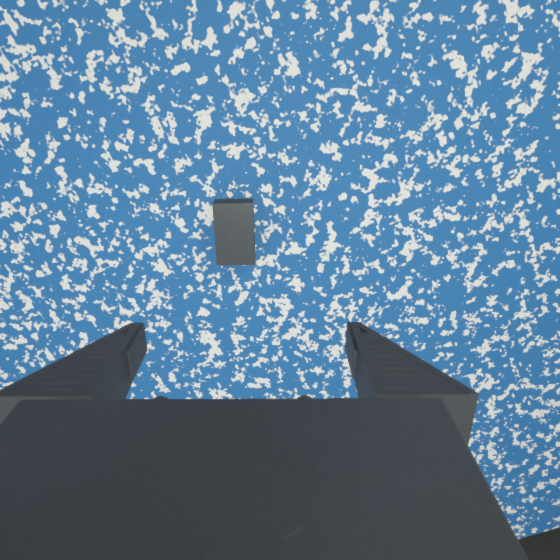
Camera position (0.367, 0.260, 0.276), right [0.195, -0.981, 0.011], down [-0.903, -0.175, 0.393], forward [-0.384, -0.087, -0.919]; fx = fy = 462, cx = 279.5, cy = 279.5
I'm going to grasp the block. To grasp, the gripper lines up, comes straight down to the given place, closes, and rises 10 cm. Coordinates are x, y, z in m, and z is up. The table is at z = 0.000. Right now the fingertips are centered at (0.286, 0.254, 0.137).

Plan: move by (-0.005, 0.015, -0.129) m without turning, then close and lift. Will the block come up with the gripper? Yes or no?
Yes
